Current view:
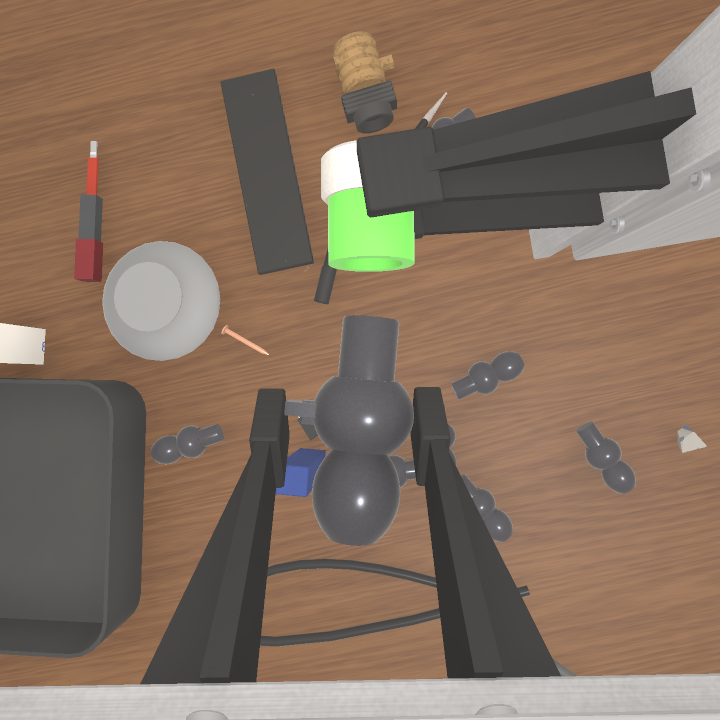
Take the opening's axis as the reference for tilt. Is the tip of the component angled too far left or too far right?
Too far right
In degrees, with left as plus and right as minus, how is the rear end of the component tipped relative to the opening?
+6°
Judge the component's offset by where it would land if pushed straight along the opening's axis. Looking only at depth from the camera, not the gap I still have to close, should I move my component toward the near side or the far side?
Toward the far side.
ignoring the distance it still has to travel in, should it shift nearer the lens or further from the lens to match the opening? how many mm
further from the lens, 3.2 mm
